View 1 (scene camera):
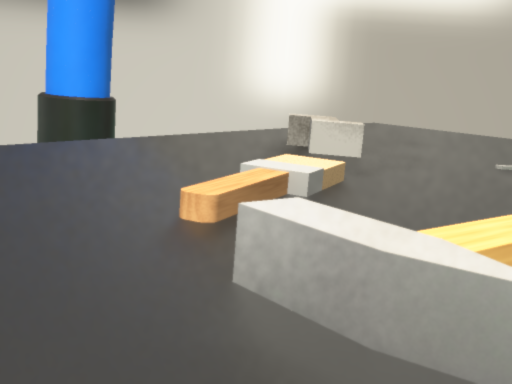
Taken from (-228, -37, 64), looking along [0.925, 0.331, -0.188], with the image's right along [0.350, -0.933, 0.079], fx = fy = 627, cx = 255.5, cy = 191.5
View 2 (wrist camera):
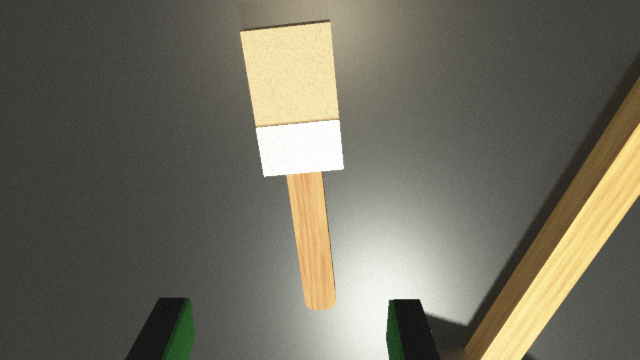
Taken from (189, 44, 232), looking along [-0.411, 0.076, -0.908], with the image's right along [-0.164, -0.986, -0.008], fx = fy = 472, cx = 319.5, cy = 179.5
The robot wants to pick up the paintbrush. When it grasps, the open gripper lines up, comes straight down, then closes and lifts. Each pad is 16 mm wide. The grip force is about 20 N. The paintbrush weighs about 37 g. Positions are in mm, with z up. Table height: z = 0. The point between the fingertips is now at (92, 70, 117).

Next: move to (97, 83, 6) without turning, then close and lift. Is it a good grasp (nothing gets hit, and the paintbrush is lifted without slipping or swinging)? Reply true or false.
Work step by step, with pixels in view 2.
Open fingertips: (219, 167) and (334, 167)
Their height above the table: 6 mm
Way in: a finger hits the paintbrush at (335, 169).
Answer: false
